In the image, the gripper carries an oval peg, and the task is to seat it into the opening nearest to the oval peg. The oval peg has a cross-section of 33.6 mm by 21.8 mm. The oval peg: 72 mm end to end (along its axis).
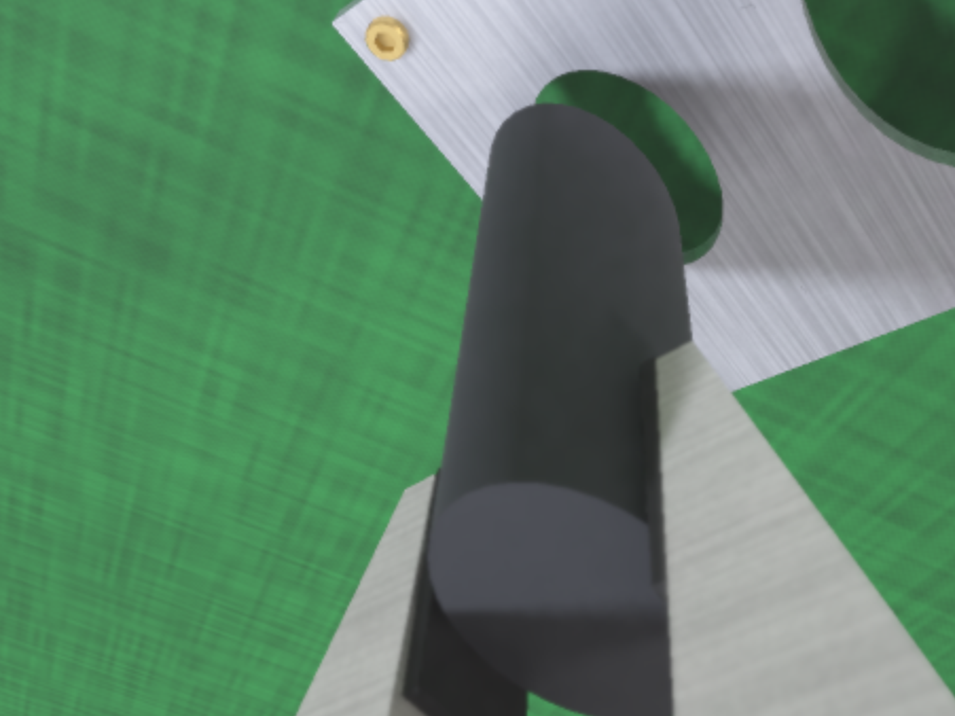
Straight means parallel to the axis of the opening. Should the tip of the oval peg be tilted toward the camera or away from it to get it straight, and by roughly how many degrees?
Toward the camera, 9°

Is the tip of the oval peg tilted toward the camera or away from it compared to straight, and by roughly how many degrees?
Away from the camera, 9°

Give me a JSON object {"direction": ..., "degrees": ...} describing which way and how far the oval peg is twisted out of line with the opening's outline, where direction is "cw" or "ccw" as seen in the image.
{"direction": "cw", "degrees": 2}

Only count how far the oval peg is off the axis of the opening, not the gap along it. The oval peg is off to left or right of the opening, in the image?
Left

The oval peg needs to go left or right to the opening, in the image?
Right

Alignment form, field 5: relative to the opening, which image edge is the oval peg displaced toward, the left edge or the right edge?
Left edge

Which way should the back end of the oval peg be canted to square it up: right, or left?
It should be canted left.

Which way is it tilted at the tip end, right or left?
left

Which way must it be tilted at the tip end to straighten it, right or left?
right
